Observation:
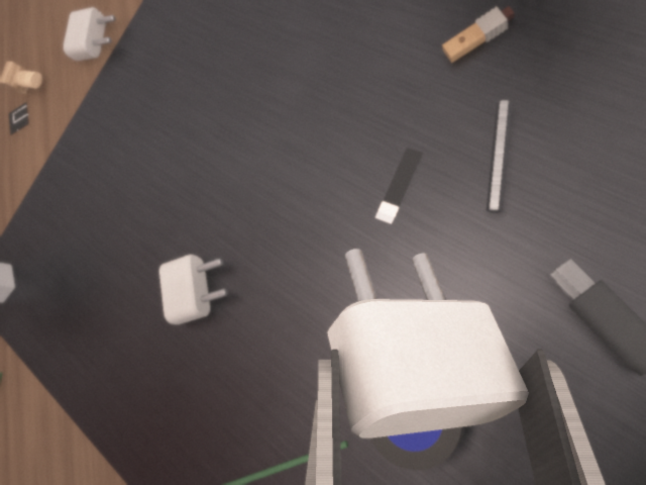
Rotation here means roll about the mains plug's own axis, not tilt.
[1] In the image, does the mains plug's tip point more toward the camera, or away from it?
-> Away
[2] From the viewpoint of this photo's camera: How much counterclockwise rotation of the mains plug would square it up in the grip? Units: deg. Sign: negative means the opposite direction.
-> +22
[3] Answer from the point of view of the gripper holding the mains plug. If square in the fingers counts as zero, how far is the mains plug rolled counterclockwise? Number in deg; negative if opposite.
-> -22
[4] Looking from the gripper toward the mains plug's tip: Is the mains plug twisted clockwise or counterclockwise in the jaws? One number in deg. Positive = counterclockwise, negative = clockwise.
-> -22
